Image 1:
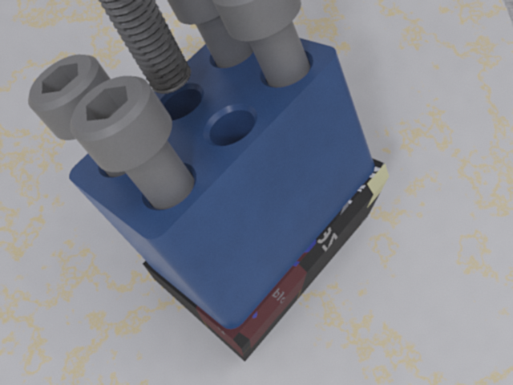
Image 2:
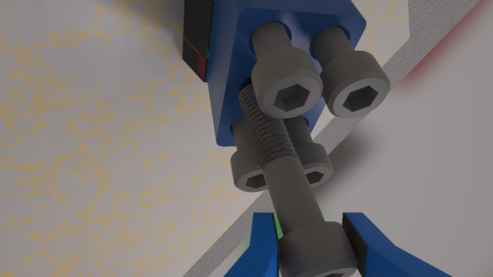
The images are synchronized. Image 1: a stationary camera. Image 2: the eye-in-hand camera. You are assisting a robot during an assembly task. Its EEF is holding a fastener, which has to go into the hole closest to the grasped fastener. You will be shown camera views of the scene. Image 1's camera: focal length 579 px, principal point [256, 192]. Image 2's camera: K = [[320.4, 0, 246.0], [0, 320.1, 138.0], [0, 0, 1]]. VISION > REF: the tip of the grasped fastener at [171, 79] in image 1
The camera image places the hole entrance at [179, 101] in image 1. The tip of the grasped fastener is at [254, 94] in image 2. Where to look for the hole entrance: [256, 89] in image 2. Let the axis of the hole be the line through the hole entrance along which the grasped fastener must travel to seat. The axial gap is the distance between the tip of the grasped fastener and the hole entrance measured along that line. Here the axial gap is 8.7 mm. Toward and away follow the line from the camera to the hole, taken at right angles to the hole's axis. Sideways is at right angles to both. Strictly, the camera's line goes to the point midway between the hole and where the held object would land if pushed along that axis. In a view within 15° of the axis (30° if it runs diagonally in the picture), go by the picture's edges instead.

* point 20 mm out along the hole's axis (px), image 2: [263, 112]
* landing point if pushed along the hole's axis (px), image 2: [251, 85]
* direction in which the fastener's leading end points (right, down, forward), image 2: [-0.24, -0.76, 0.60]
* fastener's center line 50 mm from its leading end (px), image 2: [279, 162]
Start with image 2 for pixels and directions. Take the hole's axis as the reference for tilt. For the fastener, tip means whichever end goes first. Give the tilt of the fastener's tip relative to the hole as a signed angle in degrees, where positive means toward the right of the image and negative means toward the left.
-4°
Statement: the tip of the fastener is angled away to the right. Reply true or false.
false
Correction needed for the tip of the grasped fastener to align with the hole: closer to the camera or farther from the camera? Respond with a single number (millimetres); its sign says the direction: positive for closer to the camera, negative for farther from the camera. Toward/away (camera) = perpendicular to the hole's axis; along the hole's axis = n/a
-5.2
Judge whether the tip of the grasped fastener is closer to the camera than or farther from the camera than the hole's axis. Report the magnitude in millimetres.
closer, 5.2 mm
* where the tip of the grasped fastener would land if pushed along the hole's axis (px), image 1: [180, 93]
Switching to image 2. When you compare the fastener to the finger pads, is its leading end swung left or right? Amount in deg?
left, 14°
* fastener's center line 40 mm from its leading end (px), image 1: [129, 4]
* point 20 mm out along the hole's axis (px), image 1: [158, 67]
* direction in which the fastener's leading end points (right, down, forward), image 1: [0.31, 0.59, 0.74]
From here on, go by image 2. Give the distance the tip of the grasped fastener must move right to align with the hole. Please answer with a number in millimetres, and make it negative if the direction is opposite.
2.2
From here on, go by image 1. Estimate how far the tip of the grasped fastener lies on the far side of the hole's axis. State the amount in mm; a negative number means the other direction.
5.2
